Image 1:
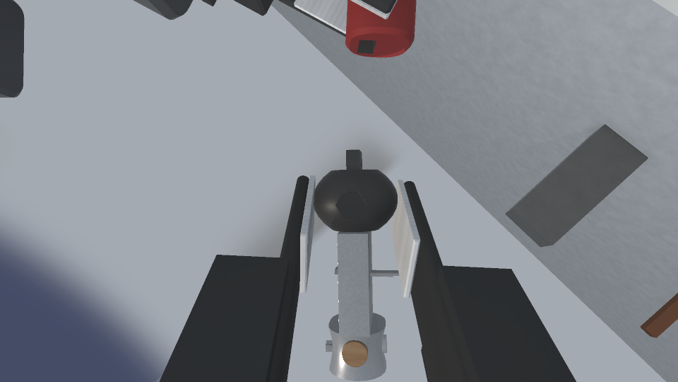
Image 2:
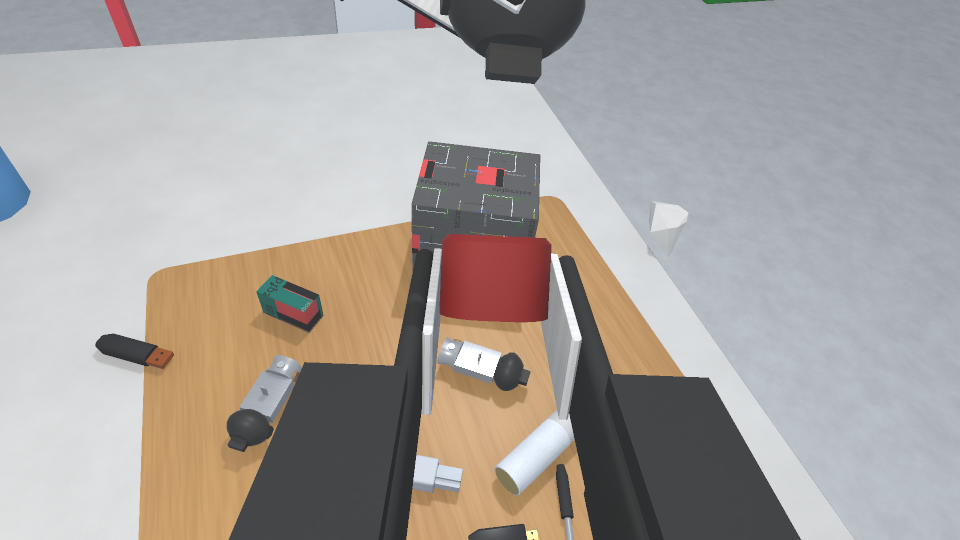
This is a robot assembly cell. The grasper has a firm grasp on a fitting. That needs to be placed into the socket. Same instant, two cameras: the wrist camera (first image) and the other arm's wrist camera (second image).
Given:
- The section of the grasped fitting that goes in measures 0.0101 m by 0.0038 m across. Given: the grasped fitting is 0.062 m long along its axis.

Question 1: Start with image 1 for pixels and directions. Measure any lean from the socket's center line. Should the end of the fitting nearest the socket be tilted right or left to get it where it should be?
right
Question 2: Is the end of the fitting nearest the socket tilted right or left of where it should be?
left
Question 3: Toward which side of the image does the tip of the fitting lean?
Left
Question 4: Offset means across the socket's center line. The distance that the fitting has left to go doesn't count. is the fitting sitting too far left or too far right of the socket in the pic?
too far left
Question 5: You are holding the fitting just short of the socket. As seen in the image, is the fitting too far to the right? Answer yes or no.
No
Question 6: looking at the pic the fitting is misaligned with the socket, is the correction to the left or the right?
to the right
